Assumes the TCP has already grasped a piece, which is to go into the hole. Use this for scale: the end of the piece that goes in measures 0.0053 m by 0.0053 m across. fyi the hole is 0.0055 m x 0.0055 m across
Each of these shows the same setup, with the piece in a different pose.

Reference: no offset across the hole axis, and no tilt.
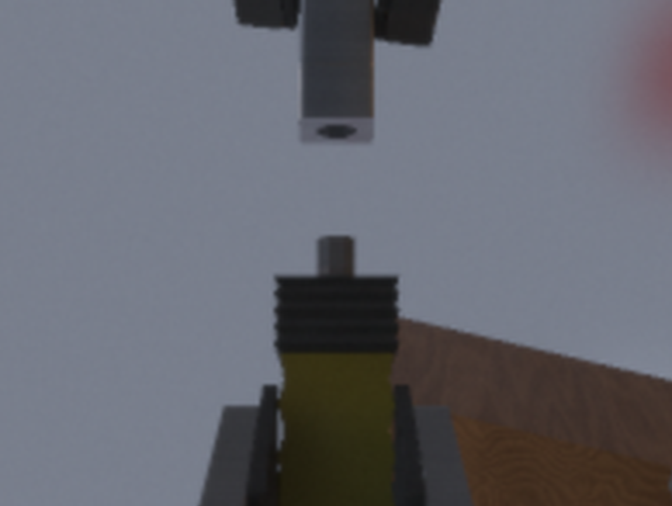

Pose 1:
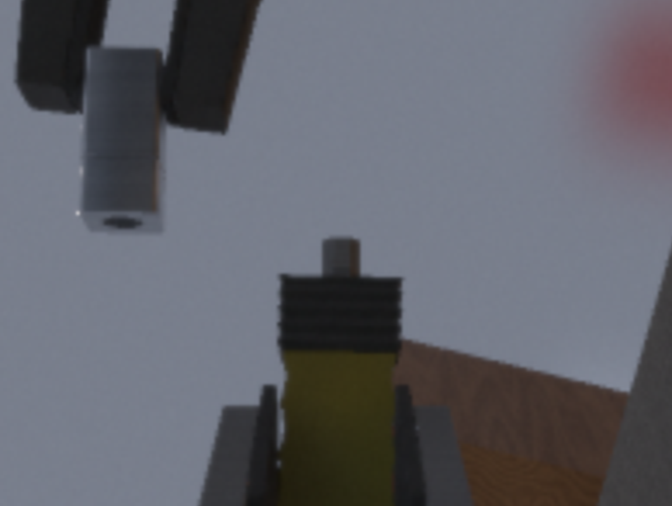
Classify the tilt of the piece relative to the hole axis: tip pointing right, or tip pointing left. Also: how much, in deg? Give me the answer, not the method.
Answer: right, 1 degree
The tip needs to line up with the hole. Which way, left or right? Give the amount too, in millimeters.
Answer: left, 30.8 mm
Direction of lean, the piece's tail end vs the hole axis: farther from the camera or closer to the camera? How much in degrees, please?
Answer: closer, 2 degrees
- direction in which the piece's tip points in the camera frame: [0.02, -0.98, 0.22]
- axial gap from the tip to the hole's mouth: 2.2 mm

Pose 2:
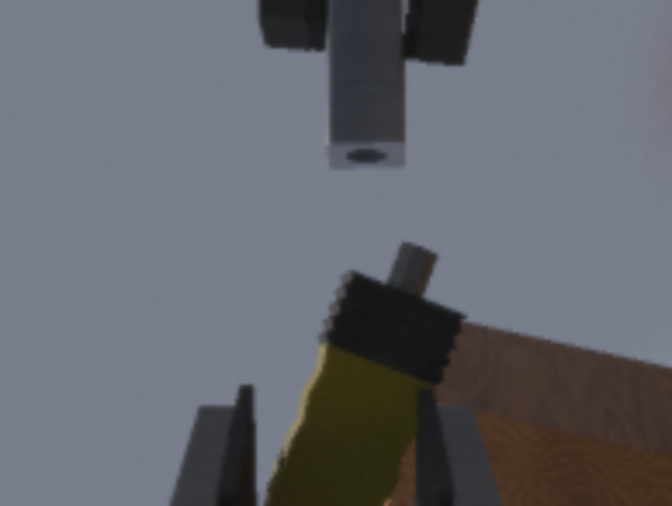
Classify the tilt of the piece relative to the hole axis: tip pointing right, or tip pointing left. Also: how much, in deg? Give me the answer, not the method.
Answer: right, 21 degrees
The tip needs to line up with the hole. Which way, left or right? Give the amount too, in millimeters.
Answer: left, 7.2 mm
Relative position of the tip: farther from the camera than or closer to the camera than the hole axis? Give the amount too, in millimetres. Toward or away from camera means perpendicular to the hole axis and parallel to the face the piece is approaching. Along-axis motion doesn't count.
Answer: farther, 1.7 mm
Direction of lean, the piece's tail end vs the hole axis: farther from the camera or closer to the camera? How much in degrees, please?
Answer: farther, 6 degrees
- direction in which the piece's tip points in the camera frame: [0.35, -0.93, 0.05]
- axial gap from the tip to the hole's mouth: 12.8 mm

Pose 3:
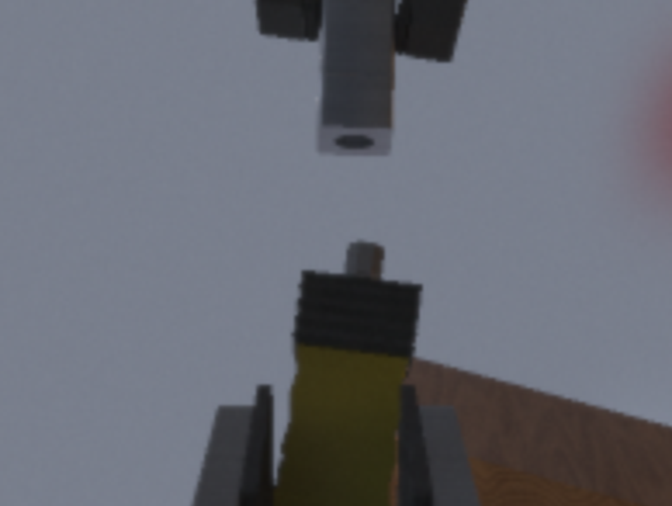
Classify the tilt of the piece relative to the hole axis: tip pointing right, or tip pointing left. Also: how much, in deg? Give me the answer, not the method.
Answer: right, 5 degrees
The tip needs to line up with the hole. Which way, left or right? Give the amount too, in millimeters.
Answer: left, 2.3 mm
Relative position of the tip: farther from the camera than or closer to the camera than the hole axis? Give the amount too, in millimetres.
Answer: farther, 3.7 mm
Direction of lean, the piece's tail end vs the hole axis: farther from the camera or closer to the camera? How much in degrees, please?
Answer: closer, 5 degrees
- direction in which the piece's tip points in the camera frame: [0.13, -0.95, 0.29]
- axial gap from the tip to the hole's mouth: 14.6 mm
